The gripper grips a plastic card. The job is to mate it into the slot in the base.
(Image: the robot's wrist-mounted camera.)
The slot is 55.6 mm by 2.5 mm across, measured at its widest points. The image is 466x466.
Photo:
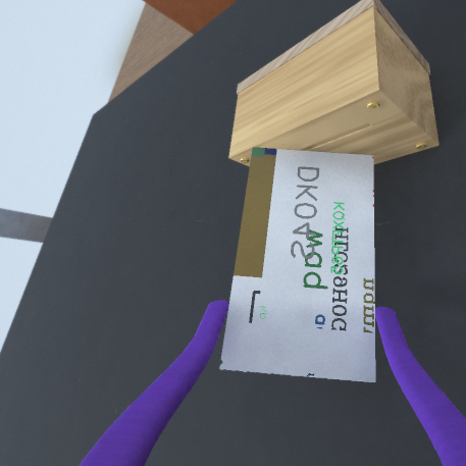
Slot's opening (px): (315, 146)
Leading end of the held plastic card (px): (312, 151)
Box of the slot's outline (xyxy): [270, 123, 371, 163]
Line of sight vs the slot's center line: 62.1°
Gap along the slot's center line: 1.1 mm
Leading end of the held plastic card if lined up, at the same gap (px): (314, 148)
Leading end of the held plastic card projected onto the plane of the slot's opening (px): (312, 149)
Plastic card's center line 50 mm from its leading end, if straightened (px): (309, 267)
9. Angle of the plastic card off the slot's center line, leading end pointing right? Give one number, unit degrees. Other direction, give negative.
+2.1
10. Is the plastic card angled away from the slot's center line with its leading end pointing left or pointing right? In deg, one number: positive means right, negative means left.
+2.1
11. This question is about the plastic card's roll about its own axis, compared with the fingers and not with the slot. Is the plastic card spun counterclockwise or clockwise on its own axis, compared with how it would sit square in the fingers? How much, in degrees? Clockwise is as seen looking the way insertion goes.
0.0°
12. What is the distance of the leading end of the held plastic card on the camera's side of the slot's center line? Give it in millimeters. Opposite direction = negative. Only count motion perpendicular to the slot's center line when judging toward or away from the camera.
-3.0
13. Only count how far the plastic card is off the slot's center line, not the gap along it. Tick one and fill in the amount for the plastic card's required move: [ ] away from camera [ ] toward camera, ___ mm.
Toward camera, 3.0 mm
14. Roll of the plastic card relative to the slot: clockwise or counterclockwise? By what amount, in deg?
Clockwise, 42.9°
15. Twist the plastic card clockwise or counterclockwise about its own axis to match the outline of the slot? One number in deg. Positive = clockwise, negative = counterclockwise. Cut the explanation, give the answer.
-42.9
